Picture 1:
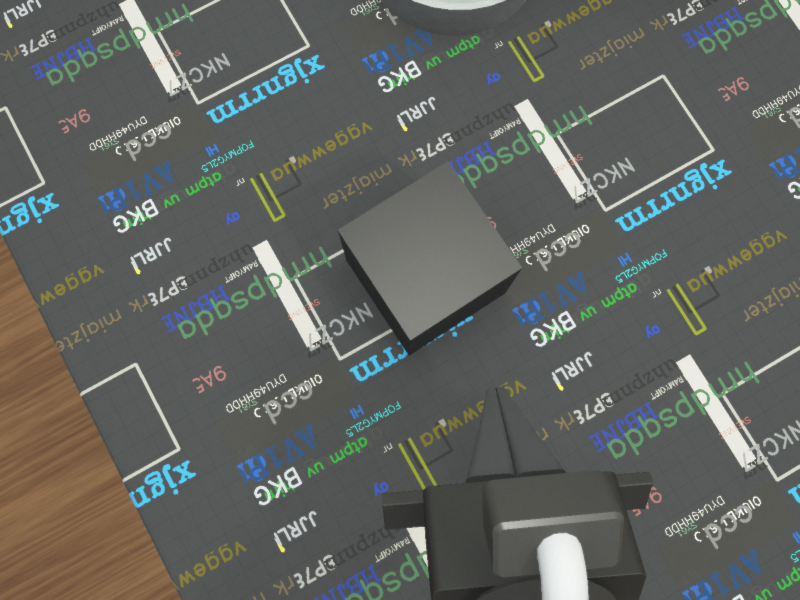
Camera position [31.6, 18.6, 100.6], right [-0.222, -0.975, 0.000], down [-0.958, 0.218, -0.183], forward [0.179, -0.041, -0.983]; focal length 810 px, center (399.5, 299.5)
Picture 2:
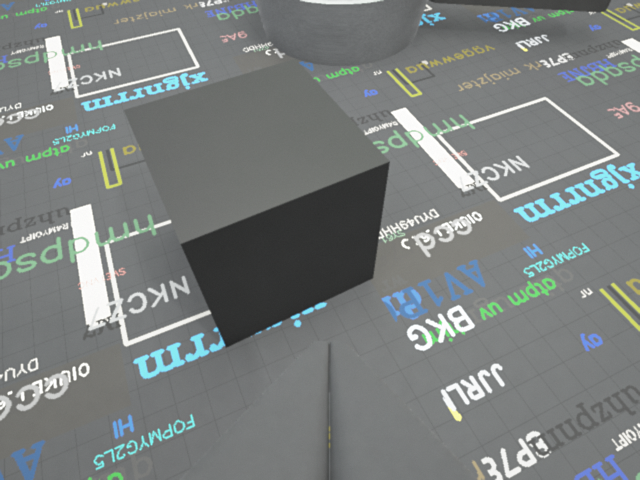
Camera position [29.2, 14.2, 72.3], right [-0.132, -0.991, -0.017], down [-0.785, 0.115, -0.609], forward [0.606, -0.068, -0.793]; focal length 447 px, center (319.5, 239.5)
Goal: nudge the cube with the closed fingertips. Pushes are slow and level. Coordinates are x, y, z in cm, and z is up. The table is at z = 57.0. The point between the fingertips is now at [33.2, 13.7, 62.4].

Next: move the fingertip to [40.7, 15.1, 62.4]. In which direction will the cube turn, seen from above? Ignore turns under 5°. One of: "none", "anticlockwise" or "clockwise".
none

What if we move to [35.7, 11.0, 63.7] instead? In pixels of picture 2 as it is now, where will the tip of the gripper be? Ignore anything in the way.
[420, 230]

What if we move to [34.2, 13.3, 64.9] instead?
[338, 263]

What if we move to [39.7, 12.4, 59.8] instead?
[336, 216]
